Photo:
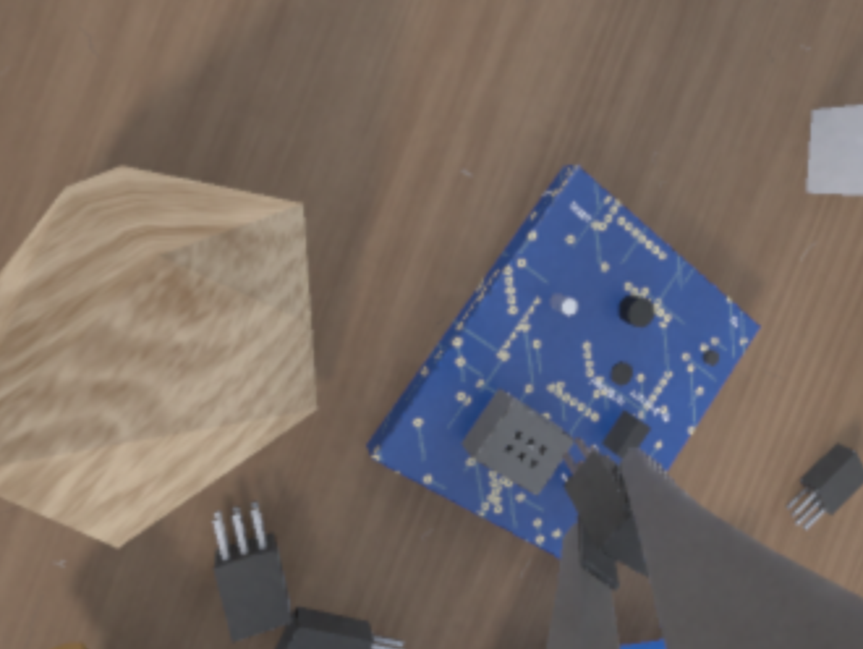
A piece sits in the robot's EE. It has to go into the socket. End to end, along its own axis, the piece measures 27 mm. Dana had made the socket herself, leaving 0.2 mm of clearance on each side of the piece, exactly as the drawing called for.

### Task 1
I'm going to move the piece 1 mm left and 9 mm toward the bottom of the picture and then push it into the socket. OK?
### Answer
No. Swing the piece's tail end 6° right and 7° toward the top of the picture, pivoting on its leading end. Then make that move, and guide it straight in.
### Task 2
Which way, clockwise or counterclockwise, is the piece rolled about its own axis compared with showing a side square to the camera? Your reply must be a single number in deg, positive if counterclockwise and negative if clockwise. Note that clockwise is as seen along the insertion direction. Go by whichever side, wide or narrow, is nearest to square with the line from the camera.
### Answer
+22
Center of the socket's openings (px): [526, 449]
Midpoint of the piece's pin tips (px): [586, 456]
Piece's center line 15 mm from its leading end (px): [615, 502]
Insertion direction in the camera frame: [-0.42, -0.17, 0.89]
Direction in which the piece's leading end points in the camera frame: [-0.32, -0.29, 0.90]
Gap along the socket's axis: 29 mm
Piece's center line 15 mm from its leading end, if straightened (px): [625, 489]
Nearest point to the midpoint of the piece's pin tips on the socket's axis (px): [580, 505]
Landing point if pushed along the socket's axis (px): [530, 407]
